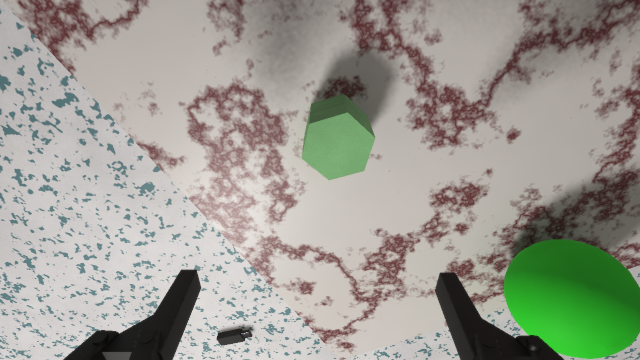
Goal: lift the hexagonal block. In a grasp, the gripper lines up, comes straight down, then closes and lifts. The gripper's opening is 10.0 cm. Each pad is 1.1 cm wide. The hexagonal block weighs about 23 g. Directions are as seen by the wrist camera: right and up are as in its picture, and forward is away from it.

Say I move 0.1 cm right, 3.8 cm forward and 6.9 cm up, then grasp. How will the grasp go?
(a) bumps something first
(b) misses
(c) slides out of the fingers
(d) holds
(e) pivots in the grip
d

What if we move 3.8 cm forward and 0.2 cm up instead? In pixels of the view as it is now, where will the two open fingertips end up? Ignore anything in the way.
(225, 254) and (411, 256)

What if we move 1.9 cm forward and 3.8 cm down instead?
(213, 346) and (423, 348)
